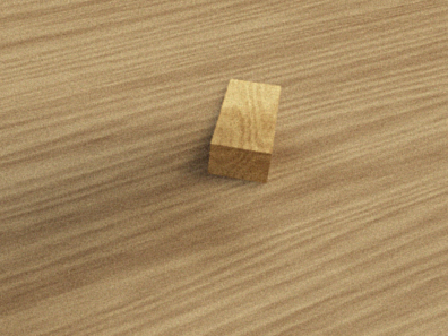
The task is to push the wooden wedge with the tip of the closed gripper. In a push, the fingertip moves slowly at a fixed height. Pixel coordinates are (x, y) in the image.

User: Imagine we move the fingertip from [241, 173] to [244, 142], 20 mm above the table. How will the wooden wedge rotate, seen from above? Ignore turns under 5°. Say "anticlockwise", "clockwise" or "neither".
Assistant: neither
